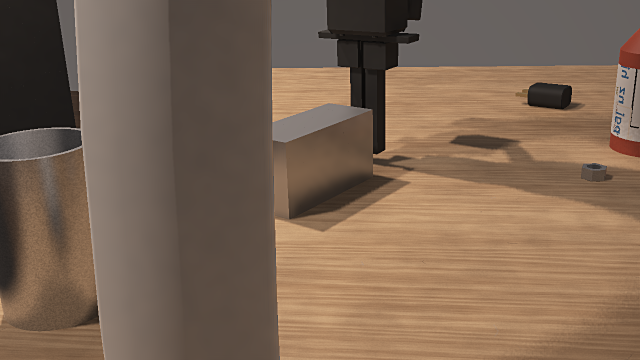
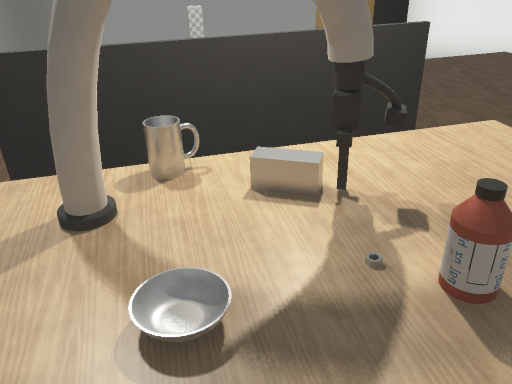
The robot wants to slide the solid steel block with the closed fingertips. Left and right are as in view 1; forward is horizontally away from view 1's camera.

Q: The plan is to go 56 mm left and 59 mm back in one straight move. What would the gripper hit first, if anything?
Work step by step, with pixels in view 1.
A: Path of the gripper's tip: [368, 150] to [309, 172]
Height above the table: 11 mm to 11 mm
After 28 mm, a finger hits the solid steel block at [330, 103].
Answer: The solid steel block
